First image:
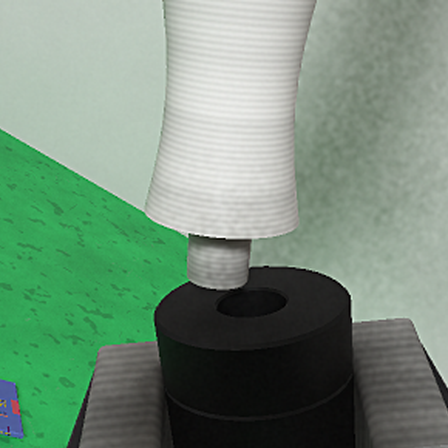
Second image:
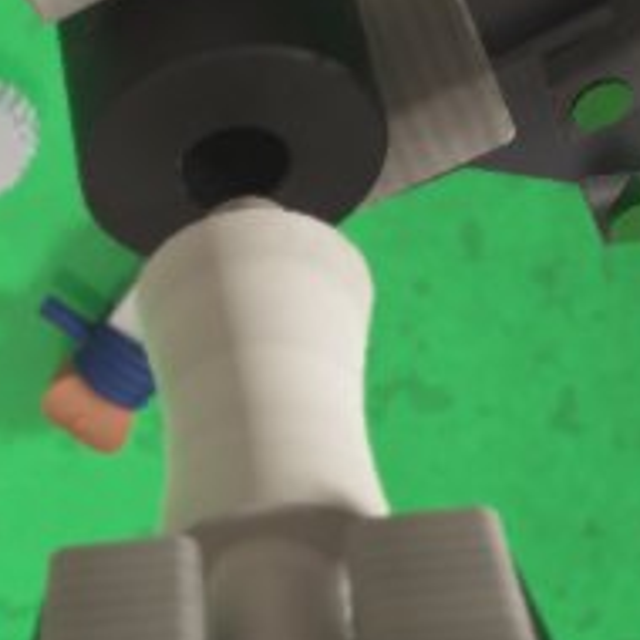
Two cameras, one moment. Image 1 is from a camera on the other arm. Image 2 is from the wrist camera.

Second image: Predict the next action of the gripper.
Tilt the grasped fitting's tail end 4° right and 9° away from the camera, pivoting on its tip. Move the grasped fitting 3.6 mm towards the camera. Then slide it straight in.
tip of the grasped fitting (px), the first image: [217, 278]
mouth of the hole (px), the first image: [251, 301]
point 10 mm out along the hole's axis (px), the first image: [243, 212]
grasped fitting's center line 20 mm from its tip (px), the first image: [232, 83]
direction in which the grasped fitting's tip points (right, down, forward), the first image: [-0.09, 0.87, 0.48]
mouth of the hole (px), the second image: [235, 169]
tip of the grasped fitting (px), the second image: [247, 233]
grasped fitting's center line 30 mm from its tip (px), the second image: [275, 565]
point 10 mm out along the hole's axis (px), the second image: [257, 283]
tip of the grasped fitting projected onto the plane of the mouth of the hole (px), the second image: [241, 204]
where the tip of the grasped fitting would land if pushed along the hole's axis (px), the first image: [219, 301]
